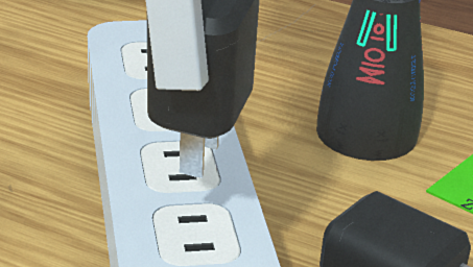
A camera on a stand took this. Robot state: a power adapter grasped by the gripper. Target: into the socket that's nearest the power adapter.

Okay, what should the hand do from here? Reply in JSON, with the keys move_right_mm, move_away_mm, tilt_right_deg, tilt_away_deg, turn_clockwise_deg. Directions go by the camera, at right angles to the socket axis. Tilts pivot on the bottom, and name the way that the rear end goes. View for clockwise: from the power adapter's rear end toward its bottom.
{"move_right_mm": 0.0, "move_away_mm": -7.7, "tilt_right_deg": 1, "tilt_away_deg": 6, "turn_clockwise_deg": -27}
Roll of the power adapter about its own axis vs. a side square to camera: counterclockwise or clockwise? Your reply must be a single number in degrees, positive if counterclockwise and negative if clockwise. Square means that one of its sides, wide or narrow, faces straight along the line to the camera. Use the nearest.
-17
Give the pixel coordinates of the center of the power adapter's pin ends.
[199, 160]
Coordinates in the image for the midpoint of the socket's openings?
[195, 232]
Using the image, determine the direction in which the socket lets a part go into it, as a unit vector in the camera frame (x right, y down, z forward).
[-0.03, 0.81, 0.58]
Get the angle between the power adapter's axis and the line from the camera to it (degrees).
51°
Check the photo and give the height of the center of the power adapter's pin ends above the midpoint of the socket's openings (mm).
18.6 mm
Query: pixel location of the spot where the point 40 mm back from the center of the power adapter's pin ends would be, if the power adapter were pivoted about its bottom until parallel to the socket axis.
[205, 25]
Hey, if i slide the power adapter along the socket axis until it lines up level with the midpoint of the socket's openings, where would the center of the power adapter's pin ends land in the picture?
[196, 216]
